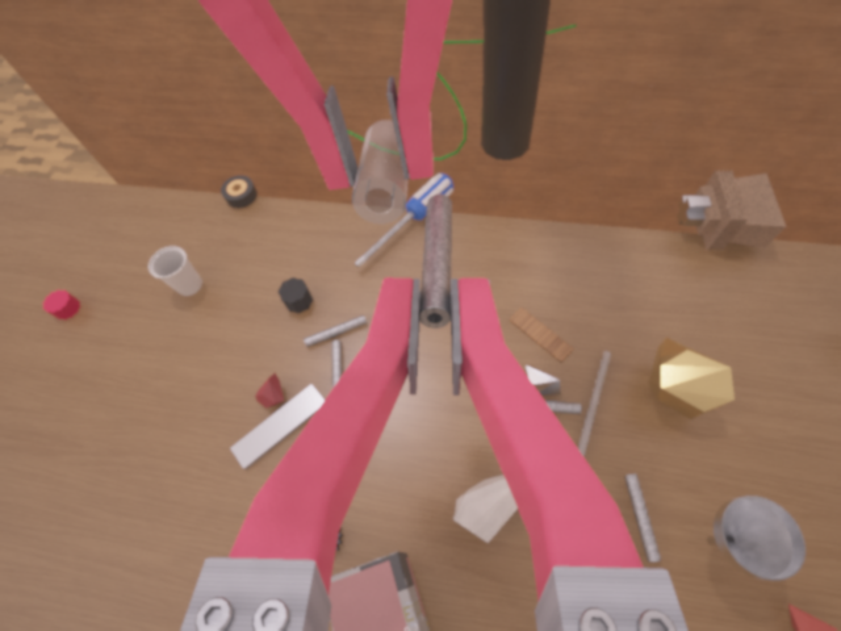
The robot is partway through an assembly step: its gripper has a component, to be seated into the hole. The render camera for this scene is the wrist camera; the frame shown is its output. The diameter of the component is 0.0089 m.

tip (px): (439, 204)
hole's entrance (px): (378, 201)
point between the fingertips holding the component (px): (435, 294)
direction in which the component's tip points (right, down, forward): [0.05, -0.72, 0.69]
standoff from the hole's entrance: 2.6 mm
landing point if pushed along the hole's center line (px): (439, 200)
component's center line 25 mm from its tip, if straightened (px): (439, 249)
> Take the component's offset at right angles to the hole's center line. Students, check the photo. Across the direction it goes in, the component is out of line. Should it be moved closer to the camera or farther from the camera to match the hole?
Farther
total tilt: 1°
